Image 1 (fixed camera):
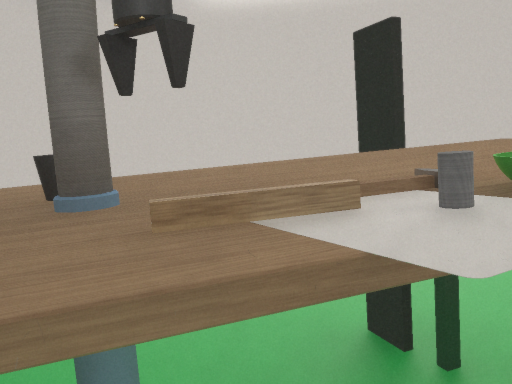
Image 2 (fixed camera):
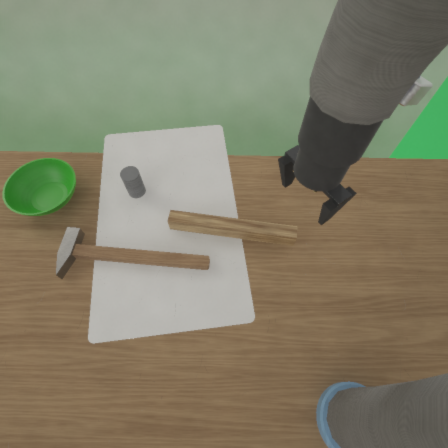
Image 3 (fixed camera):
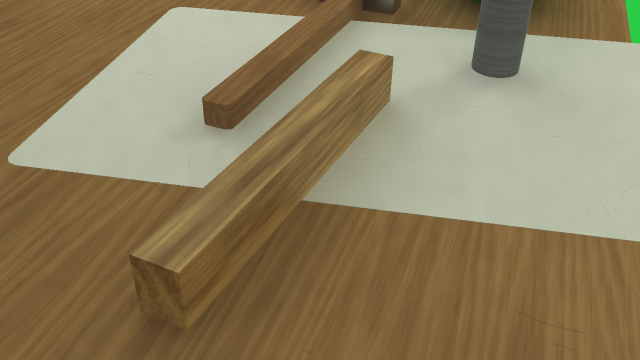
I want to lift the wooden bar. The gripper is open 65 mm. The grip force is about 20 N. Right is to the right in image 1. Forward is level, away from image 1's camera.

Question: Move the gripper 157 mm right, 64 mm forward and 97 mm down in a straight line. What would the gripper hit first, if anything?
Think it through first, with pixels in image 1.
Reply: Path of the gripper's tip: [151, 92] to [310, 173]
Height above the table: 135 mm to 38 mm
Nothing is in the way.
Answer: Nothing
